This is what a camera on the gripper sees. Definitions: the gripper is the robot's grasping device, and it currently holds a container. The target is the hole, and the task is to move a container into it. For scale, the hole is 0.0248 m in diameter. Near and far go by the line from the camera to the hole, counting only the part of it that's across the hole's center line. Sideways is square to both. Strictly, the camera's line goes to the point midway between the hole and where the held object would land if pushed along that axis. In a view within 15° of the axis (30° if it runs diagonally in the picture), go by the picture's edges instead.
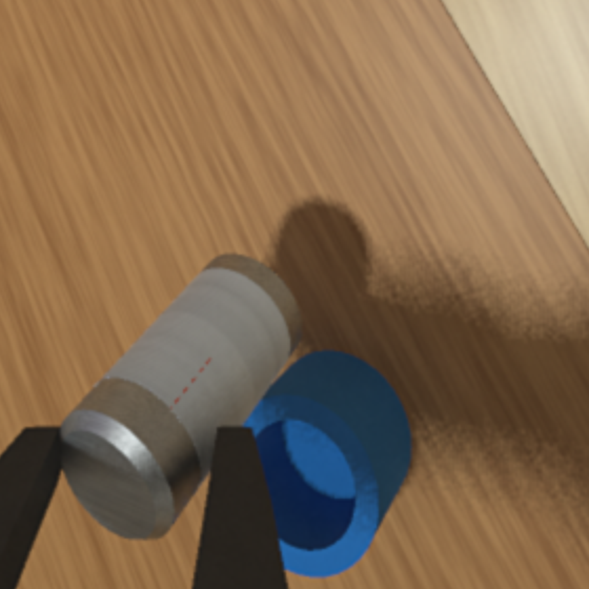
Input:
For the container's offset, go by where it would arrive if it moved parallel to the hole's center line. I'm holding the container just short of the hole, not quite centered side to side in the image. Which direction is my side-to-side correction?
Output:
Rightward.
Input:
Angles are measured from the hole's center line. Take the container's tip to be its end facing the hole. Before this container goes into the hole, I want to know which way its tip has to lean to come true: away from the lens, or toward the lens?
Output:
Away from the lens
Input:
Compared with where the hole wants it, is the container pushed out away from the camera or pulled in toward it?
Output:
Pulled in
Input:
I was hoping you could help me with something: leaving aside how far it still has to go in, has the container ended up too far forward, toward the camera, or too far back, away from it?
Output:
forward
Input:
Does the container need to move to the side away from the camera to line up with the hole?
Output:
Yes
